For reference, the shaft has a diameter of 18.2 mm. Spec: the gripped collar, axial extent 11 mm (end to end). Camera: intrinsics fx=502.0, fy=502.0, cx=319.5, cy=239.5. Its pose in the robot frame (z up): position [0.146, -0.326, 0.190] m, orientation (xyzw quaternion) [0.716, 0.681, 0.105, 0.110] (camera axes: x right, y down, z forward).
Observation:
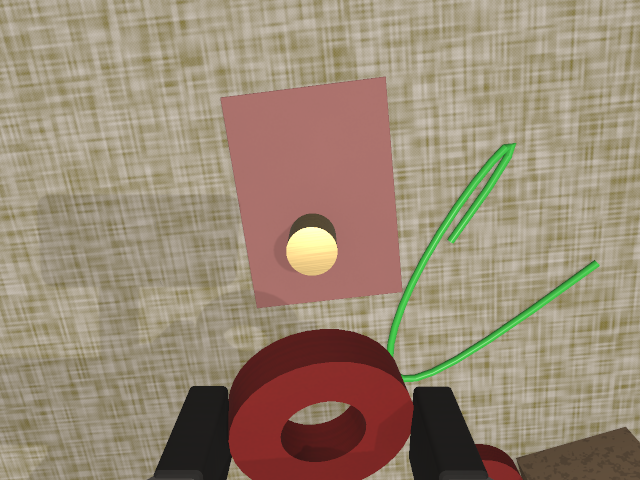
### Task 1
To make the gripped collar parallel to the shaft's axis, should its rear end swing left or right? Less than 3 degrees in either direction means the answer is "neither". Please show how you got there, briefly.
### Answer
Leading end at (316, 396)
10 mm back along its center line: (323, 430)
If it were straight, that would be at (316, 424)
The difference has a component of 7.7 px right
At about 4.58 px/mm, that's 7.7 / 4.58 = 1.7 mm
Its rear end leans asin(1.7 / 10) = 10° that way, so its leading end points left
Answer: left
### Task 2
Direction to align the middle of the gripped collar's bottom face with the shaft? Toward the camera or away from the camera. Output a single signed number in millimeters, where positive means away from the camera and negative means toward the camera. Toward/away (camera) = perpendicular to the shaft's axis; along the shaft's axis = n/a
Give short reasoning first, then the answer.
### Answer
Leading end at (316, 396), shaft at (311, 251)
Gap along the axis ≈ 66.6 mm
Pushed straight on, it lands at (317, 286)
Its miss has a component of 34.8 px away from the camera
Scale that way ≈ 2.61 px/mm
Offset = 34.8 / 2.61 = 13.3 mm
Answer: -13.3
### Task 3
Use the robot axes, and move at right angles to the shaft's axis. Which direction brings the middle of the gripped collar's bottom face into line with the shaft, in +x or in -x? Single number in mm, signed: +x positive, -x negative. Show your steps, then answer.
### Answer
Move right ≈ -2.3 mm, along [0.08, 1.00, 0.00]
Move away from the camera ≈ -13.3 mm, along [1.00, -0.08, 0.00]
x: -2.3 × 0.08 + -13.3 × 1.0 = -13.5 mm
Answer: -13.5
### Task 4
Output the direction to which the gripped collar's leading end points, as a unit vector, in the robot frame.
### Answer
[-0.21, -0.15, -0.97]
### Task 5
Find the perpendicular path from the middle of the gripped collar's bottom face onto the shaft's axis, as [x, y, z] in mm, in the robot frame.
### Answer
[-13.5, -1.3, 0.0]
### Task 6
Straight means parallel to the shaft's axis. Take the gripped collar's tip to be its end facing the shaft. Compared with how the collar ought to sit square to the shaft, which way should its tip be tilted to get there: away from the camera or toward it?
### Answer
Away from the camera
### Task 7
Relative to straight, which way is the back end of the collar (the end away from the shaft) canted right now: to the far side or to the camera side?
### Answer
Far side
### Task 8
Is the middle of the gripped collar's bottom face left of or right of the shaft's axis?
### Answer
right
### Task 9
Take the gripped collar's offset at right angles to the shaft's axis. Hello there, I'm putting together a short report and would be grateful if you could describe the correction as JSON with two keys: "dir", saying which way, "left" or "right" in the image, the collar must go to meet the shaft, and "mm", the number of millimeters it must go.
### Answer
{"dir": "left", "mm": 2.3}
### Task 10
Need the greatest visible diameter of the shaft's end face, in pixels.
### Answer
51
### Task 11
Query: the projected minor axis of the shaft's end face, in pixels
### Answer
48
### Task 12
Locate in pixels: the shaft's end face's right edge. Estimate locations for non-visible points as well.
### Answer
(337, 252)
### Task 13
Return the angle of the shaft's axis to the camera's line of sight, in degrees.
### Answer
19
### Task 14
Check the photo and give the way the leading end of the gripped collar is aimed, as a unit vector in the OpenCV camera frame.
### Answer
[-0.16, -0.48, 0.86]
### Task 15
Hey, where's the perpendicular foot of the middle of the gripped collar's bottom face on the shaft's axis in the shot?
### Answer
(307, 346)
